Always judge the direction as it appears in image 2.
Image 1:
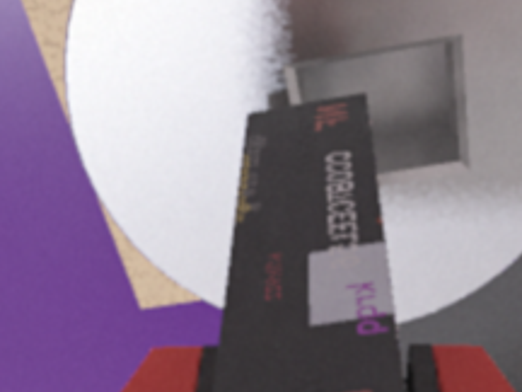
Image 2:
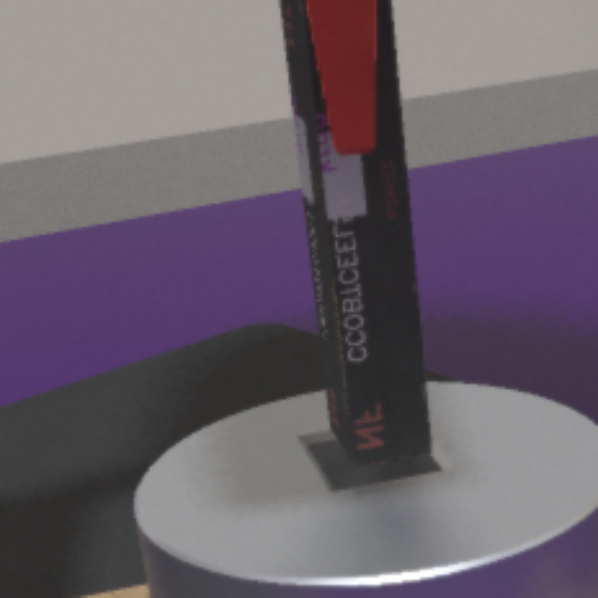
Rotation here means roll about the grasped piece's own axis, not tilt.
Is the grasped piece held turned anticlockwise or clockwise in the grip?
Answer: anticlockwise
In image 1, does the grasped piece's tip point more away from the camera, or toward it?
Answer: away
